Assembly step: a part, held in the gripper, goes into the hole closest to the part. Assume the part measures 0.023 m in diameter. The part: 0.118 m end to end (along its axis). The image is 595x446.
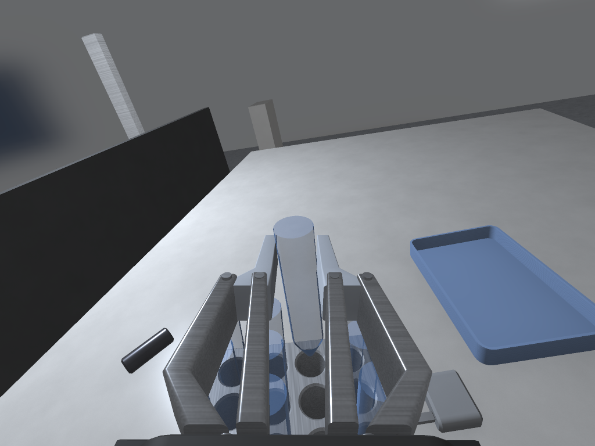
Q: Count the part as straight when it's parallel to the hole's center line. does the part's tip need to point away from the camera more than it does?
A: no
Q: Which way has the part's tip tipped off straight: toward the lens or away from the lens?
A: Away from the lens, by 4°.
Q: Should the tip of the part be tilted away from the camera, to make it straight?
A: No
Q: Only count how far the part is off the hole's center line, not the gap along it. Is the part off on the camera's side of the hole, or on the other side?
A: the camera's side
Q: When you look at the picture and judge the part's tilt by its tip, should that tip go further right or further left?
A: The tip should go further left.
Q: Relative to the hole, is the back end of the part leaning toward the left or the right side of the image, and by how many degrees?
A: Toward the left side, 3 degrees
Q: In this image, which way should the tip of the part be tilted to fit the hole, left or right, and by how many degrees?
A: Left, 3 degrees
